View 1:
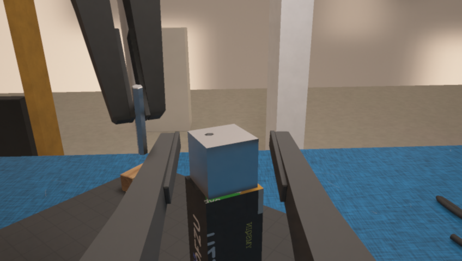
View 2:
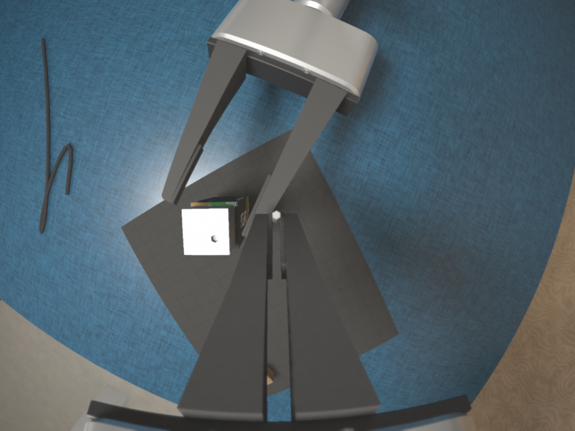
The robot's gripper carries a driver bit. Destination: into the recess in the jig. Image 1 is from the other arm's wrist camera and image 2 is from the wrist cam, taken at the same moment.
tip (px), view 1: (142, 152)
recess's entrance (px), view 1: (209, 134)
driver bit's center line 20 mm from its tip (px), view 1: (139, 114)
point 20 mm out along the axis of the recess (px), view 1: (207, 98)
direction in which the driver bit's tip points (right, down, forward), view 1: [-0.06, 0.87, 0.50]
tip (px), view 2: (275, 219)
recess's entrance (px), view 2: (214, 238)
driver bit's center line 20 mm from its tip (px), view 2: (276, 217)
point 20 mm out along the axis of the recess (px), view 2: (207, 245)
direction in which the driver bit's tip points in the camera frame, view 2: [-0.03, 0.08, 1.00]
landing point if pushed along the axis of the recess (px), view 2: (275, 219)
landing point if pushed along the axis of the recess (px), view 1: (143, 154)

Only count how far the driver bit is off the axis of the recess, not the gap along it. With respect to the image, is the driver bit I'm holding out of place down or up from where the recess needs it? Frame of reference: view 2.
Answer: up

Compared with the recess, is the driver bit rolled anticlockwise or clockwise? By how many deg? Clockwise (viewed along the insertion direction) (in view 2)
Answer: Hard to tell from this view: somewhere between 9° clockwise and 24° anticlockwise. A closer look or another angle would help.

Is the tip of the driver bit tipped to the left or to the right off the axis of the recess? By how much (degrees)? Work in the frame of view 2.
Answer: 1° left

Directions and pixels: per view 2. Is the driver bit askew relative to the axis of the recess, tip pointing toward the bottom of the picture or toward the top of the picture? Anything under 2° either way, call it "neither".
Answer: down

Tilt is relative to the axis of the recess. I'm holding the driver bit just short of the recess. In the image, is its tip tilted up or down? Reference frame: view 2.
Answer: Down

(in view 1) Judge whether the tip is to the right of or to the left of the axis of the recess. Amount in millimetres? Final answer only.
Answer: 33.4 mm left

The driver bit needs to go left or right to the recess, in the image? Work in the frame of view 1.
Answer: Right

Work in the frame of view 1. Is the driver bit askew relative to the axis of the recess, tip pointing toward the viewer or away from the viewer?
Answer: away

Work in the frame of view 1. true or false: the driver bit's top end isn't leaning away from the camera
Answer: true
